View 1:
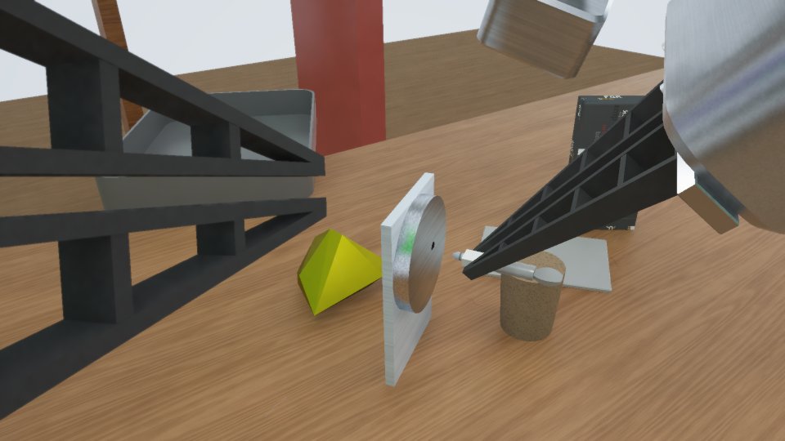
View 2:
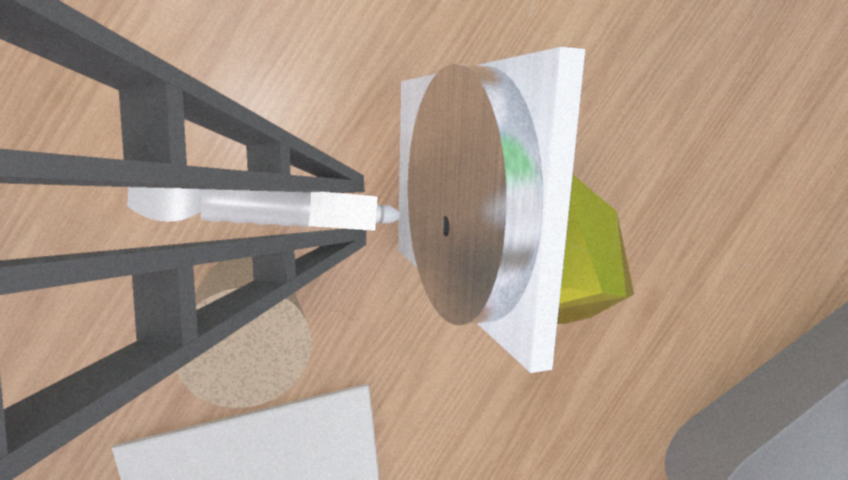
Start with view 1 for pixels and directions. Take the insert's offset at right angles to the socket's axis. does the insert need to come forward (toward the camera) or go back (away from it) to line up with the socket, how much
back, 2 mm

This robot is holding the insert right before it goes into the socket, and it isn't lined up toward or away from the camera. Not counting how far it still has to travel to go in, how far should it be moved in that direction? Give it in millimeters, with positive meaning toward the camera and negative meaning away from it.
-2 mm

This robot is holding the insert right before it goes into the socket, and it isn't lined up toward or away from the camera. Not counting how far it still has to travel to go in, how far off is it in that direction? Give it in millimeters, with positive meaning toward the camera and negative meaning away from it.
+2 mm

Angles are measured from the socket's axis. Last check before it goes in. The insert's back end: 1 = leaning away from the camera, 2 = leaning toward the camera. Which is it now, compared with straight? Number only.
2

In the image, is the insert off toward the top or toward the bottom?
Bottom

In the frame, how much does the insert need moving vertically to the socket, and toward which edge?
2 mm, toward the top edge

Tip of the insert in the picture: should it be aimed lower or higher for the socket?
lower

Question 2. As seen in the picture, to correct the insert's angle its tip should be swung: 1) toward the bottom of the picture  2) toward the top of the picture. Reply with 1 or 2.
1

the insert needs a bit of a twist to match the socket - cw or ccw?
cw
